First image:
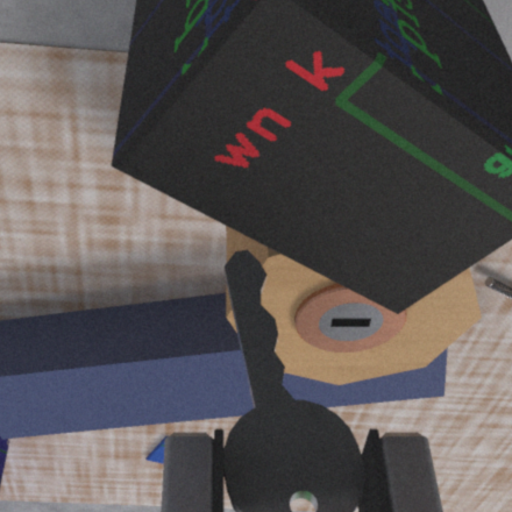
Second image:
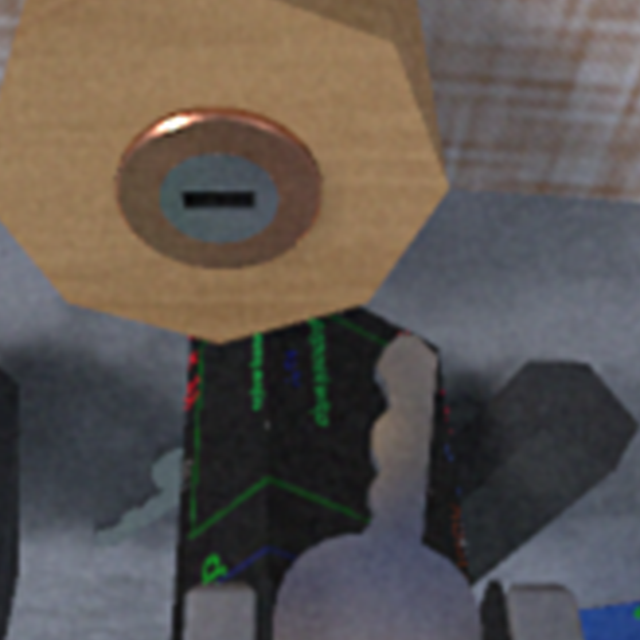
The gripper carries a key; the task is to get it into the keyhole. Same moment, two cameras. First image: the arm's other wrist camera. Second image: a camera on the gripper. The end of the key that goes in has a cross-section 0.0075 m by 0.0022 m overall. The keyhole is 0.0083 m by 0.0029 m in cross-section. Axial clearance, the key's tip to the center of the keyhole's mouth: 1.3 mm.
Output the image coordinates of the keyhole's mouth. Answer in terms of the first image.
(350, 322)

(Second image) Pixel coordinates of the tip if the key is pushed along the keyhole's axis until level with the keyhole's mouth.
(407, 333)

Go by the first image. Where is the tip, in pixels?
(241, 254)

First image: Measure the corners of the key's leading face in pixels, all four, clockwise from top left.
(235, 251), (247, 249), (247, 257), (235, 258)

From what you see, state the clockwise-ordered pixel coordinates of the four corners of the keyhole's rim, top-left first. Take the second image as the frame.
(181, 189), (255, 189), (255, 209), (183, 209)

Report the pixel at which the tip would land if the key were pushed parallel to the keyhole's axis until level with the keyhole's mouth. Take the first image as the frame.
(241, 249)

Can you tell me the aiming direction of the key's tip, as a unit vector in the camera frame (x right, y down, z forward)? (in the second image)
[0.17, -0.69, 0.70]

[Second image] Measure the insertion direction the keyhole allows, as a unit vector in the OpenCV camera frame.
[0.00, -0.75, 0.66]

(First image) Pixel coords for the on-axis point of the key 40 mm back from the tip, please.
(290, 457)

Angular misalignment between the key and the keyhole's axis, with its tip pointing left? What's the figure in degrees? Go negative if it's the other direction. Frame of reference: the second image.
-10

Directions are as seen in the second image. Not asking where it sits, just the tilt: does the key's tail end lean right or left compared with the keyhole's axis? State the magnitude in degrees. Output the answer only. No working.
left, 10°

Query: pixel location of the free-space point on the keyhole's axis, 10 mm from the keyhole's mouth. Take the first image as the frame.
(356, 362)

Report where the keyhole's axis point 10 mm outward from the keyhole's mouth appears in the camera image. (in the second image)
(215, 262)

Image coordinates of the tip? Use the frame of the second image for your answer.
(408, 340)

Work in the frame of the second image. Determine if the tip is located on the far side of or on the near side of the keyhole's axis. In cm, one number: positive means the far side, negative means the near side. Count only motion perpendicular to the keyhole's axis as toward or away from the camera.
2.5

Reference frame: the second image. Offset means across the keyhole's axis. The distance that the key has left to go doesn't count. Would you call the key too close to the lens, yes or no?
No

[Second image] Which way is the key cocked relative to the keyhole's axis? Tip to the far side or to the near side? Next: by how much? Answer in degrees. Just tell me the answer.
far side, 4°

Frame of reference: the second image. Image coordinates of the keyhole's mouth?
(218, 199)

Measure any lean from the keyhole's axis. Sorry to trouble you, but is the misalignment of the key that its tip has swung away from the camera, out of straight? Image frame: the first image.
No

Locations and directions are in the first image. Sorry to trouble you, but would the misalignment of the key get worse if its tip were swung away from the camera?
No
